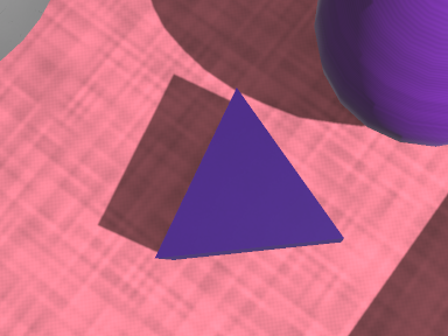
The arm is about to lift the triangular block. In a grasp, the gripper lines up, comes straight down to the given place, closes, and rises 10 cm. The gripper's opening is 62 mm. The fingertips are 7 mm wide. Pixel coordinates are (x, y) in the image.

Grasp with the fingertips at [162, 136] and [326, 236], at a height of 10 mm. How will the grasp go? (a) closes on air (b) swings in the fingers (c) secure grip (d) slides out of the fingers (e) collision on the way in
e
